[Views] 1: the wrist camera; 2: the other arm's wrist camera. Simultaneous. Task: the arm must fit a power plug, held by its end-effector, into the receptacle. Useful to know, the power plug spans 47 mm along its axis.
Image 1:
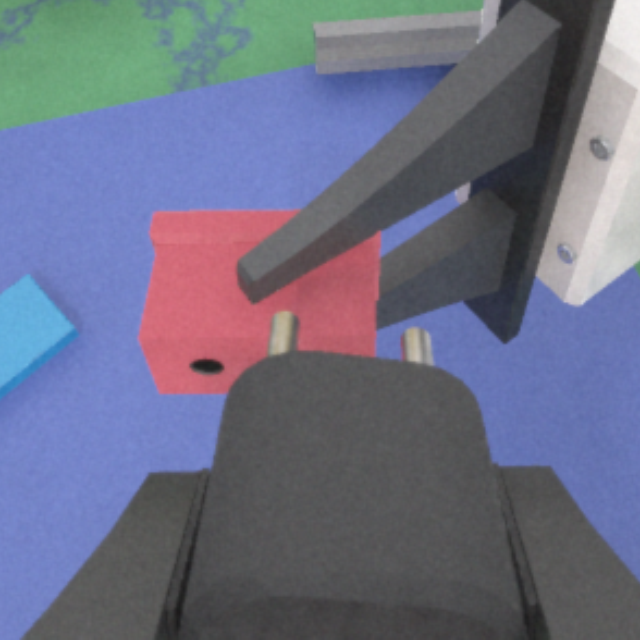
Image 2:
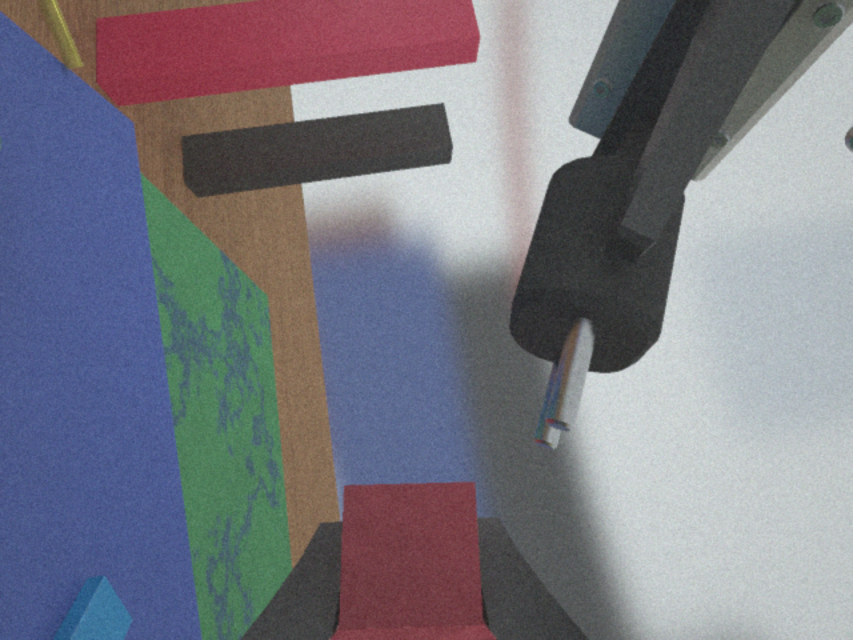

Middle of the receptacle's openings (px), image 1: (262, 366)
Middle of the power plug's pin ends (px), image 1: (350, 329)
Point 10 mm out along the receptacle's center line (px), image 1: (258, 423)
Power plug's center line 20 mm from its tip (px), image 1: (351, 437)
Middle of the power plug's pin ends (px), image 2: (550, 437)
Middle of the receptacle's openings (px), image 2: (409, 484)
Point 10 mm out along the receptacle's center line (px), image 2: (409, 430)
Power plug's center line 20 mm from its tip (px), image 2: (577, 329)
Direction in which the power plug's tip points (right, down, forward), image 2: [-0.33, 0.88, -0.33]
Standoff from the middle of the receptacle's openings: 7 mm
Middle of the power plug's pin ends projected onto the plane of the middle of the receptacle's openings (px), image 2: (555, 479)
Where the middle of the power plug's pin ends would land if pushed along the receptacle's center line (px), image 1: (350, 289)
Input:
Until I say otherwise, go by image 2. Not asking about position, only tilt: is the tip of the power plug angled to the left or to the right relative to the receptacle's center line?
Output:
Left
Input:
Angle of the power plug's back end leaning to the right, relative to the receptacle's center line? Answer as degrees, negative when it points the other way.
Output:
20.3
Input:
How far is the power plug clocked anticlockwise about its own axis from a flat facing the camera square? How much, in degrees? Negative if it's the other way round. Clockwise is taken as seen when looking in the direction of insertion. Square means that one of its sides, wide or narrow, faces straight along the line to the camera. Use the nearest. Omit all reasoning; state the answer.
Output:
4.5
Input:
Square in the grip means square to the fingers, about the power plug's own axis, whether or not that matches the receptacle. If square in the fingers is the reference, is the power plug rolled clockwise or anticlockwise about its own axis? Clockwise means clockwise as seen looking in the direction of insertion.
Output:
Clockwise
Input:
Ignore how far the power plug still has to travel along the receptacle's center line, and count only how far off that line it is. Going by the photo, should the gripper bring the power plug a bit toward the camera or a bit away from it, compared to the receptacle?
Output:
A bit away from the camera, 12 mm.
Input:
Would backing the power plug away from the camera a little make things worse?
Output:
No
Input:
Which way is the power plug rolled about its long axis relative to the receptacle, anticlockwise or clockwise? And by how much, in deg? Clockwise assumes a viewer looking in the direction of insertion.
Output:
9.1° clockwise
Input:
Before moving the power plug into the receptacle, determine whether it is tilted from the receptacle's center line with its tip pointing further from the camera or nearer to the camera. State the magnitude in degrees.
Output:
3.1° nearer
